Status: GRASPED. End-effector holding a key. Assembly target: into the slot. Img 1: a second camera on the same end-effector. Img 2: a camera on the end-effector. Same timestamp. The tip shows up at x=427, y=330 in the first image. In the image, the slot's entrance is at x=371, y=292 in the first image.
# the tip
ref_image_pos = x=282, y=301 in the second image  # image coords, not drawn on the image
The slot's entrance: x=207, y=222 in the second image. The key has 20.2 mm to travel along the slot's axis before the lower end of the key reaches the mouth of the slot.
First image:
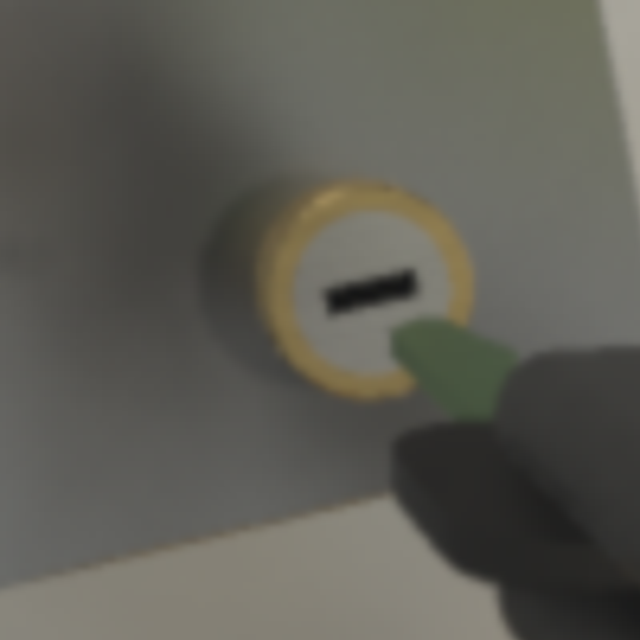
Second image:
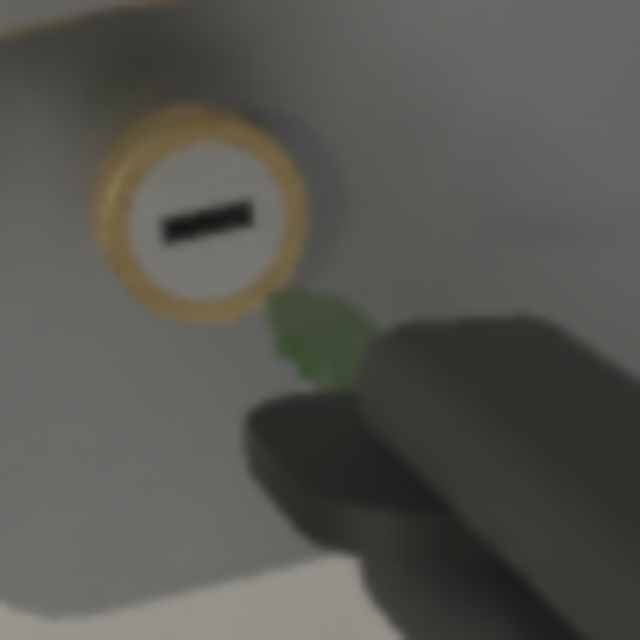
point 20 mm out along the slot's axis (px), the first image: x=434, y=335
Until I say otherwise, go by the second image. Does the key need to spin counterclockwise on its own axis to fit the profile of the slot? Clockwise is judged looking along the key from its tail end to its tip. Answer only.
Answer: yes
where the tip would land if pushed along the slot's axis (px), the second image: x=214, y=227
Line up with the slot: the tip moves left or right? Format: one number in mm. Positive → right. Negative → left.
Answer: -1
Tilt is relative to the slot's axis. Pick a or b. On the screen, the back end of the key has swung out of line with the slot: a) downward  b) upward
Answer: b
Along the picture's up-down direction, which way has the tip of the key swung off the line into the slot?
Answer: Downward
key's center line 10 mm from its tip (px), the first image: x=465, y=364
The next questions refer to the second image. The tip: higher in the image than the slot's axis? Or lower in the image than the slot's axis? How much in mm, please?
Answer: 0 mm
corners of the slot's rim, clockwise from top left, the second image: x=158, y=218, x=251, y=198, x=255, y=225, x=163, y=246
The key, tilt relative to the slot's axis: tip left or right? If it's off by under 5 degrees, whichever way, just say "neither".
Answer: neither
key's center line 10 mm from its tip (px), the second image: x=320, y=336
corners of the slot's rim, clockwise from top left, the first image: x=322, y=288, x=415, y=267, x=420, y=296, x=327, y=317
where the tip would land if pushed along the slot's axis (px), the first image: x=364, y=286
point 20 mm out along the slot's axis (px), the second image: x=274, y=295
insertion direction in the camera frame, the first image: [-0.14, 0.06, 0.99]
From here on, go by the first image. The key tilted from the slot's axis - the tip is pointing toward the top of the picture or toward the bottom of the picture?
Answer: up
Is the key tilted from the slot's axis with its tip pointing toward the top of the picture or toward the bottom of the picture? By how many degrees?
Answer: 4 degrees up
